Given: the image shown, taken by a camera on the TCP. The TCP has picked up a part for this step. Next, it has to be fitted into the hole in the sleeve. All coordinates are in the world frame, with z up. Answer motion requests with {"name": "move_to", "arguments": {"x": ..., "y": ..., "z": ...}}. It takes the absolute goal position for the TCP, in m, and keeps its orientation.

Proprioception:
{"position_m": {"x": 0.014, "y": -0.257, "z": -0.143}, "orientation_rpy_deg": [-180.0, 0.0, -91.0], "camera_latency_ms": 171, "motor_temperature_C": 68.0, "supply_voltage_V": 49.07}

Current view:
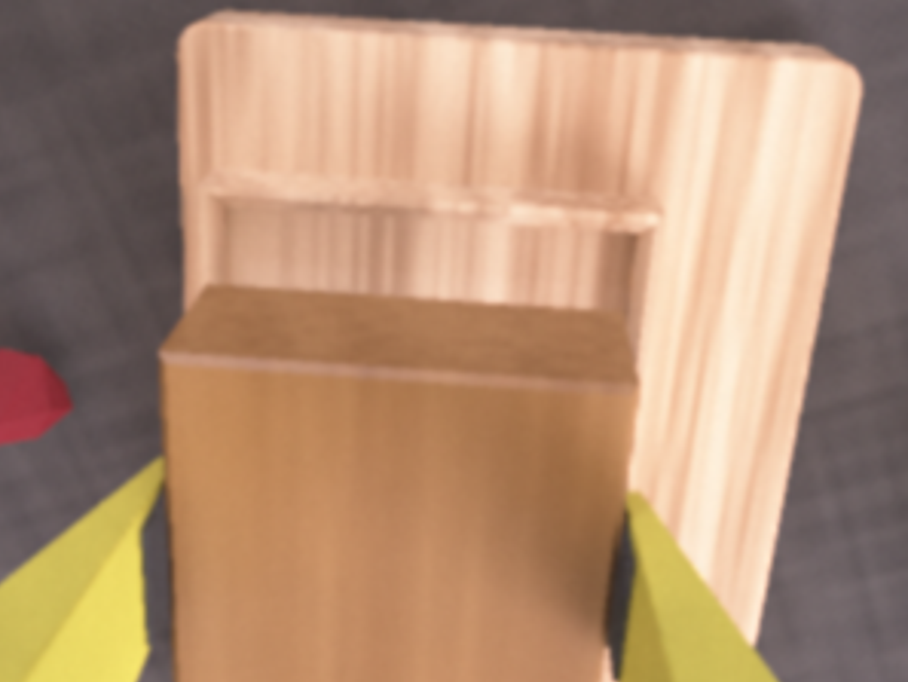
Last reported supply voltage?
49.07 V
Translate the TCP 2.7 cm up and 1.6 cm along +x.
{"name": "move_to", "arguments": {"x": 0.030, "y": -0.257, "z": -0.116}}
